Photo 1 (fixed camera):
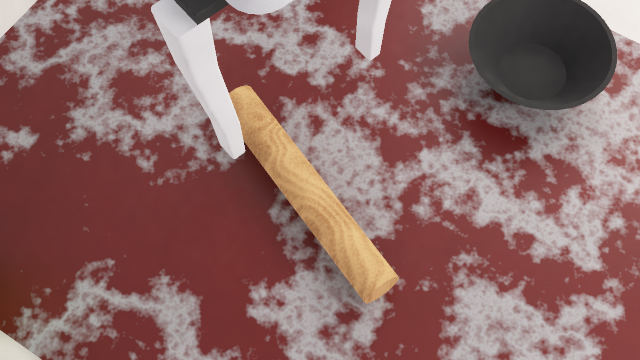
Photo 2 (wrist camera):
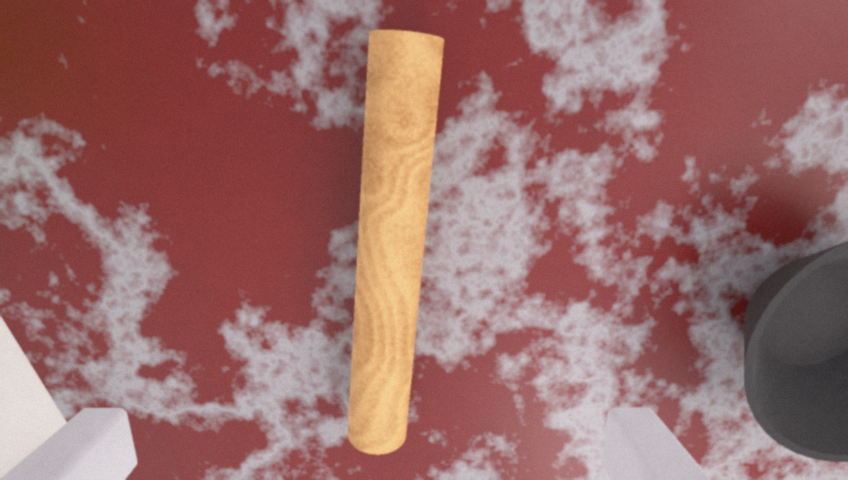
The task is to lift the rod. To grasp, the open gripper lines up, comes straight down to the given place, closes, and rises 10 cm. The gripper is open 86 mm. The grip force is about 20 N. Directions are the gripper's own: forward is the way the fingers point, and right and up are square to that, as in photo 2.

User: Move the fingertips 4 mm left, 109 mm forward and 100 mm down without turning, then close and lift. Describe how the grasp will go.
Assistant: The fingers miss it, and close on air.

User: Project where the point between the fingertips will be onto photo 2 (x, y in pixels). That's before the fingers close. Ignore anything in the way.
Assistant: [393, 455]

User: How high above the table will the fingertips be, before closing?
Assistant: 12 mm

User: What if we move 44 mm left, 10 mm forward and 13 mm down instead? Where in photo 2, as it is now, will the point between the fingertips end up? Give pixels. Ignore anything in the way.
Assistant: [166, 454]
